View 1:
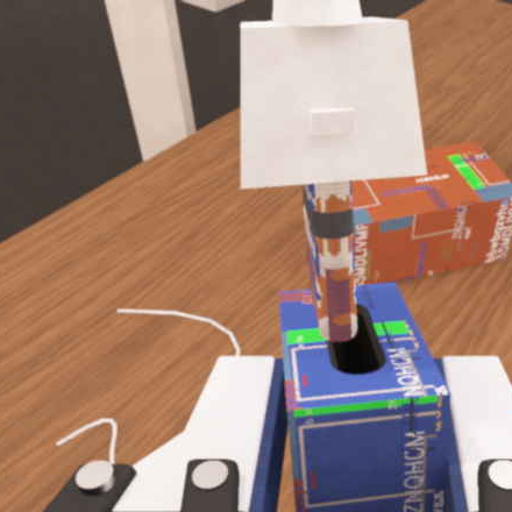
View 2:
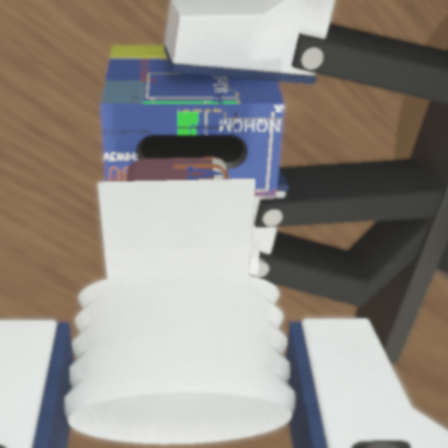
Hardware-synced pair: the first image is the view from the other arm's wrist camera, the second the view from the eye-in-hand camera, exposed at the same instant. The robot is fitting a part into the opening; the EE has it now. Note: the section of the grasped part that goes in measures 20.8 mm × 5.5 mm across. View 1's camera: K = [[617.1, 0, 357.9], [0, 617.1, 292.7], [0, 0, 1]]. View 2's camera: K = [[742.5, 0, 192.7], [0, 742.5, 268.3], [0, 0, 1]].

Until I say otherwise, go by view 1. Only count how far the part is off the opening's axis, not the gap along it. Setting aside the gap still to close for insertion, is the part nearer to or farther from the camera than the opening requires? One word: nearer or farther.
farther
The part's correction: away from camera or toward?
Toward the camera.
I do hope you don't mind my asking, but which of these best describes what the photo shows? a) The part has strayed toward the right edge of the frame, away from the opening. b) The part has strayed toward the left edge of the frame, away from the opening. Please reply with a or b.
b
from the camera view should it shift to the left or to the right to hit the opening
to the right
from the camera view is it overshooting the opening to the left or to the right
to the left
